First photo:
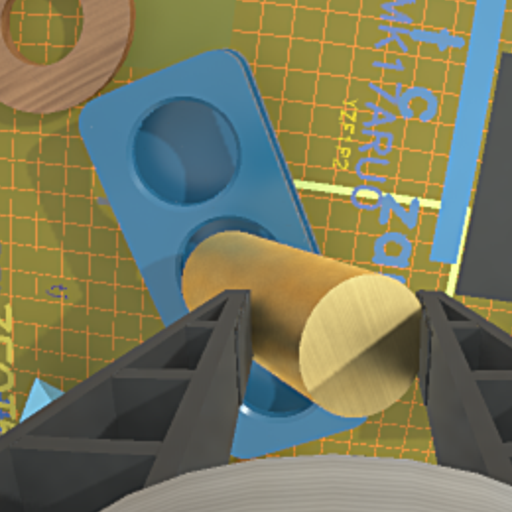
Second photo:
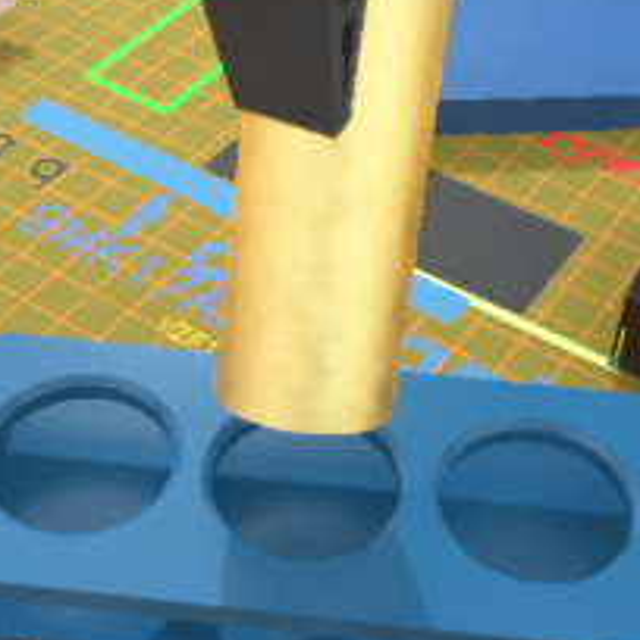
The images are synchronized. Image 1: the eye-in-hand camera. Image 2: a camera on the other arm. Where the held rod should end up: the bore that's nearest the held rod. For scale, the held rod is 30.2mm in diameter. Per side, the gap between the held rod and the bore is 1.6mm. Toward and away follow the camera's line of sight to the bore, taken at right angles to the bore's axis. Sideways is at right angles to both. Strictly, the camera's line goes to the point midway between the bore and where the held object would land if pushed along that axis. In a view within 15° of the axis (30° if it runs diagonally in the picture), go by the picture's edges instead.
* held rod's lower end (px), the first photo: [230, 281]
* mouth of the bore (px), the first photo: [230, 271]
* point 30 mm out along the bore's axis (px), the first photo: [216, 305]
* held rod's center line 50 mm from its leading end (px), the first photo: [303, 317]
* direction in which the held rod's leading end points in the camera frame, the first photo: [-0.48, -0.19, 0.86]
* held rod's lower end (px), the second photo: [303, 400]
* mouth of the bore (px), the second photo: [306, 474]
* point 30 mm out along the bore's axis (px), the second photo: [311, 356]
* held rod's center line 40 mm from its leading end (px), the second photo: [332, 166]
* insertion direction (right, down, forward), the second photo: [-0.03, 0.72, 0.69]
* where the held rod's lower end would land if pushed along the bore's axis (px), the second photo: [300, 461]
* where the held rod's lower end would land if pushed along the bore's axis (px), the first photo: [237, 264]
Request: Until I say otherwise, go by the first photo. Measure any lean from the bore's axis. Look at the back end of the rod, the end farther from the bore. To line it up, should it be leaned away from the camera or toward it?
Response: Away
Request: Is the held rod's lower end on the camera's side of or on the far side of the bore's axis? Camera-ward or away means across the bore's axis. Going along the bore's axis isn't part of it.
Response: camera's side
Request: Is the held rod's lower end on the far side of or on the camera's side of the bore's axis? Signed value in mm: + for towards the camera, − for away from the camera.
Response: 3
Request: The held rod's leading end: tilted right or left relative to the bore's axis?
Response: left
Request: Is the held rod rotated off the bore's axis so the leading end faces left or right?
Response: left
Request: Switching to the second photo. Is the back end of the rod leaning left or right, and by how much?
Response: Right, 4°
